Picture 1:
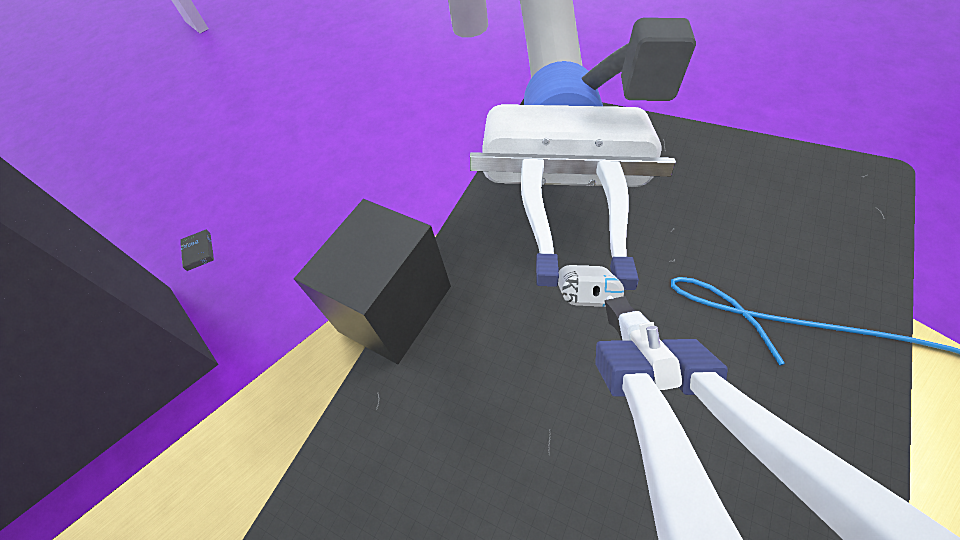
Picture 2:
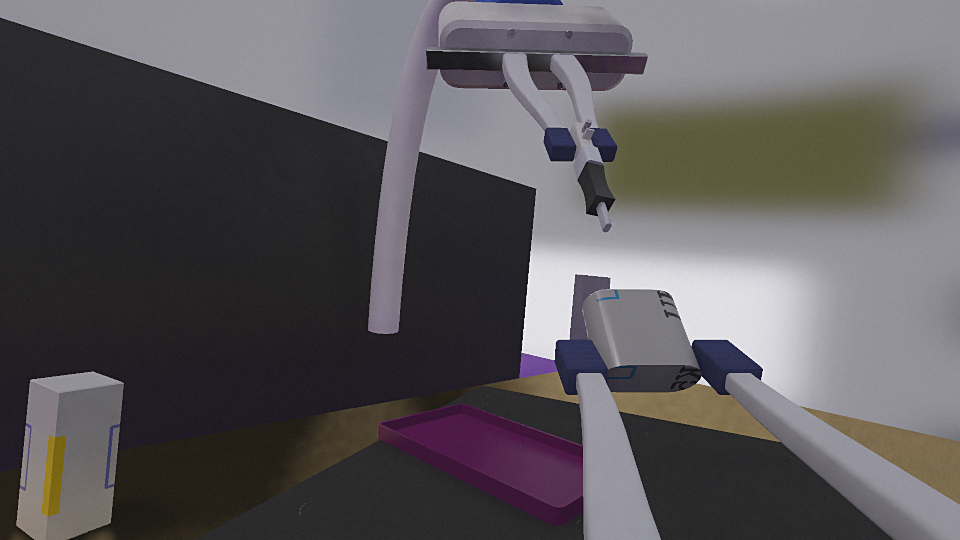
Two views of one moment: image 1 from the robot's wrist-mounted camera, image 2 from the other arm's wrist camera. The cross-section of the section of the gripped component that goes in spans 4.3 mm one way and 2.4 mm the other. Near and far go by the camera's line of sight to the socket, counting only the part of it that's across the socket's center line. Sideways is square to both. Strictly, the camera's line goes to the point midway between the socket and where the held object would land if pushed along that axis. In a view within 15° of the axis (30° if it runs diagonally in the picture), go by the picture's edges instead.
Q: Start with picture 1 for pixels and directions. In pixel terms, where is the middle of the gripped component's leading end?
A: (610, 300)
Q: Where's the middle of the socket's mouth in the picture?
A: (596, 291)
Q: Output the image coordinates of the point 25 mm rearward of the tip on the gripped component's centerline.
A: (626, 321)
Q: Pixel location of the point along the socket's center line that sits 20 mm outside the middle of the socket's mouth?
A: (605, 303)
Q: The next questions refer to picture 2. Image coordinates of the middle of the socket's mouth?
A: (622, 298)
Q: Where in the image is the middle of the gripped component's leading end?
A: (607, 228)
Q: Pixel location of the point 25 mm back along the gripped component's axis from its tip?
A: (594, 185)
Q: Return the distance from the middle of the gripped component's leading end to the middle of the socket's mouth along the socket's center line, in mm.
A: 28.7
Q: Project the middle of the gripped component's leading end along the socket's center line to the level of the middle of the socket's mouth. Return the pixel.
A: (625, 291)
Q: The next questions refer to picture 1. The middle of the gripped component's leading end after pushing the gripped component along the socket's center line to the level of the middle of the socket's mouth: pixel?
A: (596, 283)
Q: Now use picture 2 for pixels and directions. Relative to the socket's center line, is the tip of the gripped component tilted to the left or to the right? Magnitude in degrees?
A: 0.4° right
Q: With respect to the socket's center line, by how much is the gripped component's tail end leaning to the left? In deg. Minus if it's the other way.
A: 0.4
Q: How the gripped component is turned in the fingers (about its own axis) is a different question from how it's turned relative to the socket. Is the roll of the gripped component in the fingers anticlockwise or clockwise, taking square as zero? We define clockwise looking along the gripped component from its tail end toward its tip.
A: Anticlockwise
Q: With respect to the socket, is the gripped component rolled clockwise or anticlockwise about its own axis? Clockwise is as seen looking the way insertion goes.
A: Anticlockwise
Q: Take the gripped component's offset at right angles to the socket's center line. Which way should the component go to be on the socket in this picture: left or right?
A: left
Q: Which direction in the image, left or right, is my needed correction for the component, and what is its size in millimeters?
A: Left, 1.4 mm
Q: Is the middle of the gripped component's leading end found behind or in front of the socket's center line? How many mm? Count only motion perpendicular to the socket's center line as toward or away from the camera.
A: 2.9 mm in front
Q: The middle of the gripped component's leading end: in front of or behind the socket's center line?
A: In front
